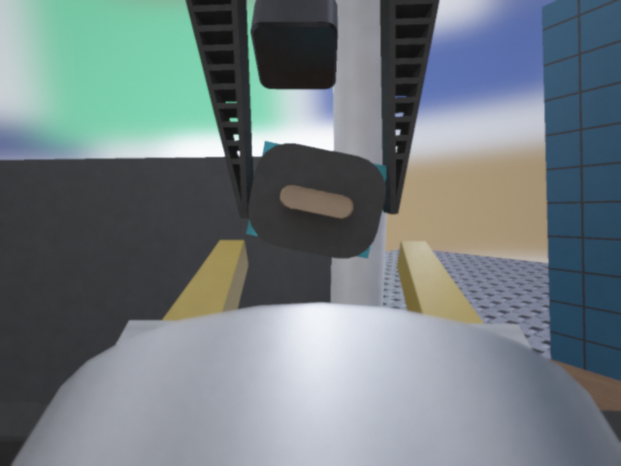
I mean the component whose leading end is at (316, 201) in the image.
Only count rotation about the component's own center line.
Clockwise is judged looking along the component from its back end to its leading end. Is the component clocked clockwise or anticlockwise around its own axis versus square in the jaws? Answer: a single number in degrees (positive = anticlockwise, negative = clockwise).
13.4
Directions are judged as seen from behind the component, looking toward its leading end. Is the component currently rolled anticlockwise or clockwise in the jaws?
Anticlockwise
